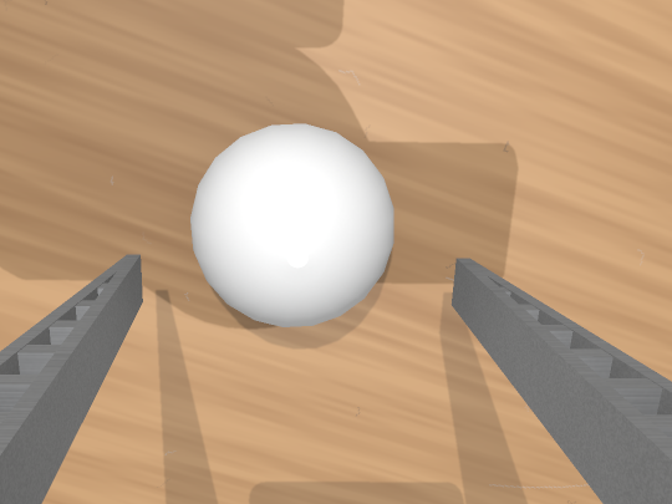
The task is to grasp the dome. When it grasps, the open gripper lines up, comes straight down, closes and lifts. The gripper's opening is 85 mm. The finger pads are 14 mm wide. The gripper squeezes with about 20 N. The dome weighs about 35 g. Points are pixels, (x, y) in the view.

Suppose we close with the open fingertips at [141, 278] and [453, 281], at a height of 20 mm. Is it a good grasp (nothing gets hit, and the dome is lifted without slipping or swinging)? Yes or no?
No
